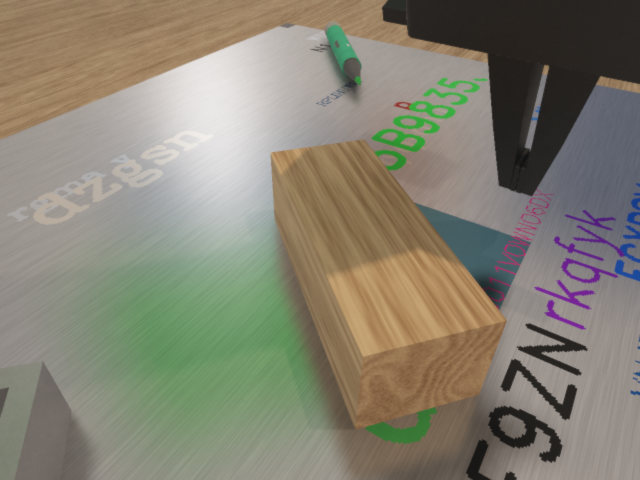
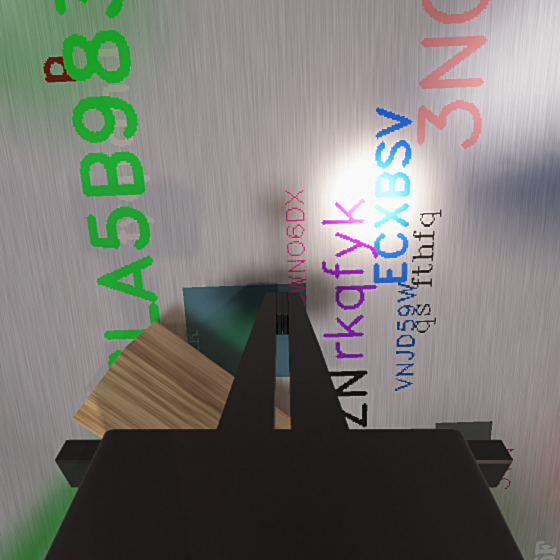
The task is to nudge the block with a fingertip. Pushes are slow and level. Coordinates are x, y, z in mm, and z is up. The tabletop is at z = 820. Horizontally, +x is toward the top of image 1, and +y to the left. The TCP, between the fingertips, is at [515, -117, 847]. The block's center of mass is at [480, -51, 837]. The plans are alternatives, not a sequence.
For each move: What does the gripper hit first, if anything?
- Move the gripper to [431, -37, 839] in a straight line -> The block
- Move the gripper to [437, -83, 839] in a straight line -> The block
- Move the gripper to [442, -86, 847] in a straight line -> The block
